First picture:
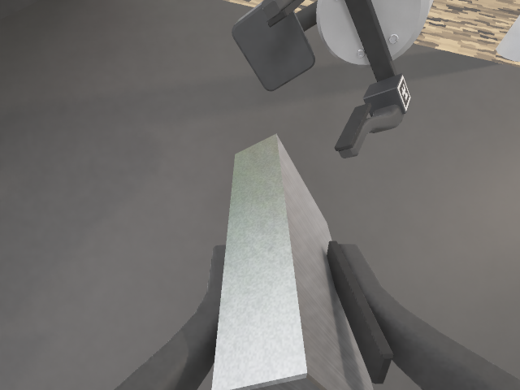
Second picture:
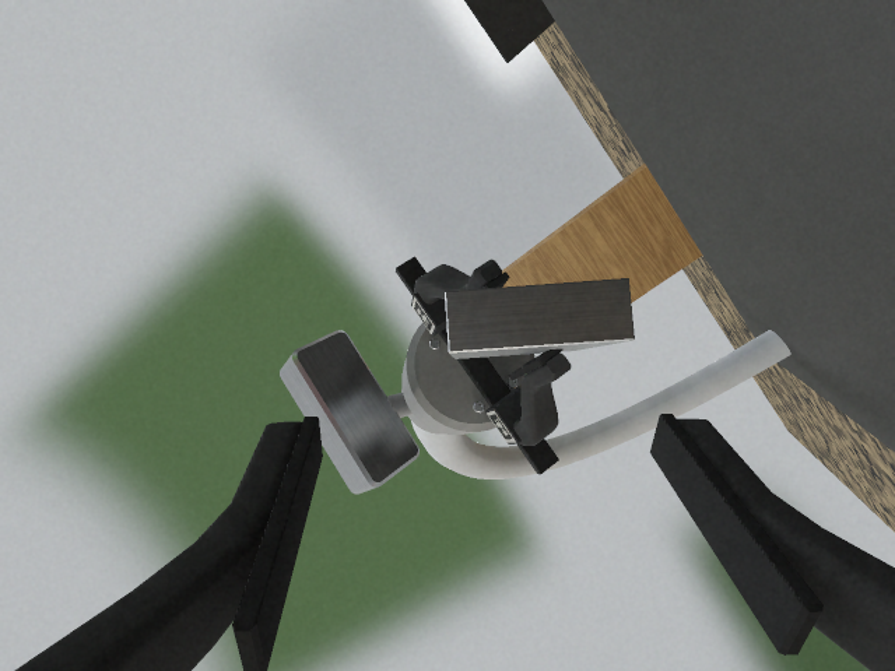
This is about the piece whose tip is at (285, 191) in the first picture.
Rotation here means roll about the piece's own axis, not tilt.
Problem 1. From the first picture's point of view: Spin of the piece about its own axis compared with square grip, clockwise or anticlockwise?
Anticlockwise
